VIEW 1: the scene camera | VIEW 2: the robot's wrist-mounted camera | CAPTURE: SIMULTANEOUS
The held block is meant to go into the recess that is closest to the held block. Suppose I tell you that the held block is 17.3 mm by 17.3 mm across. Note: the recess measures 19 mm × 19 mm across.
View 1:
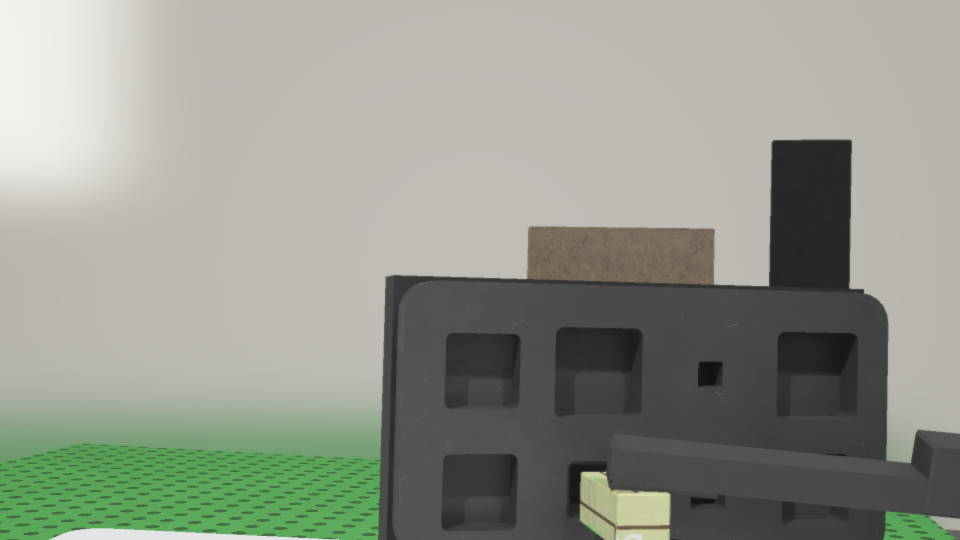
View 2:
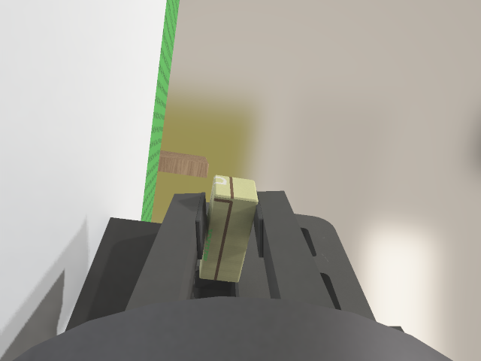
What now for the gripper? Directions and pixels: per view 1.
It's lined up and straight, so guide it straight in.
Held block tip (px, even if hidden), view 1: (603, 496)
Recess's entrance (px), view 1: (596, 491)
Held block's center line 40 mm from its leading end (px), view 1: (641, 520)
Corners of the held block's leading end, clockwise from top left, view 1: (582, 473), (626, 473), (625, 519), (581, 519)
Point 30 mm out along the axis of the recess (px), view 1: (622, 508)
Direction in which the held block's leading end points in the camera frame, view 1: [-0.18, 0.03, 0.98]
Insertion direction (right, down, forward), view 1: [-0.18, 0.02, 0.98]
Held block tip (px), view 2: (218, 268)
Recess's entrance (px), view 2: (215, 283)
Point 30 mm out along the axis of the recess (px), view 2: (226, 230)
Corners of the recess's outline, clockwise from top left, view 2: (195, 267), (234, 271), (236, 300), (193, 296)
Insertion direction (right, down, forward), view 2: [-0.18, 0.86, 0.47]
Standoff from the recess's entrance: 9.1 mm
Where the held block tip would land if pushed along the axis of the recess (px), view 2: (215, 283)
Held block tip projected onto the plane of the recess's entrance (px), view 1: (596, 491)
